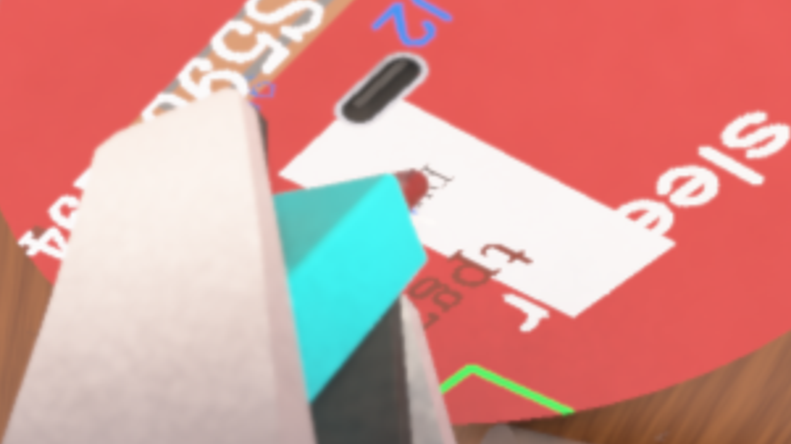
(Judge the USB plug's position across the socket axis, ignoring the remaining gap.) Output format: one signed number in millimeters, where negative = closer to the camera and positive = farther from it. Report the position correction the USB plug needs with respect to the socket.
-3.8

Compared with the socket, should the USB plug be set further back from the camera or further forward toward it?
Further forward

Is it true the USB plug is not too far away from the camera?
No

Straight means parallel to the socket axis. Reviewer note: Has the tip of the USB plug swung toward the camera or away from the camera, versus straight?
The tip has swung 23° away from the camera.

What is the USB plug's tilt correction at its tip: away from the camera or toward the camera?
The tip needs 23° toward the camera.

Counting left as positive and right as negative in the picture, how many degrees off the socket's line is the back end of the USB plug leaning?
25°

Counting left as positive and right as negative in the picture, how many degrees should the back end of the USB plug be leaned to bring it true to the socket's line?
-25°

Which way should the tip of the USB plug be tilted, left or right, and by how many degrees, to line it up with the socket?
Left, 25 degrees

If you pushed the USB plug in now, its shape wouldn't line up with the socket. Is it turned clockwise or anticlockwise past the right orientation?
It's turned clockwise past it.

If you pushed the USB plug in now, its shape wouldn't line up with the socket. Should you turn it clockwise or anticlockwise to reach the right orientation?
Turn it anticlockwise.
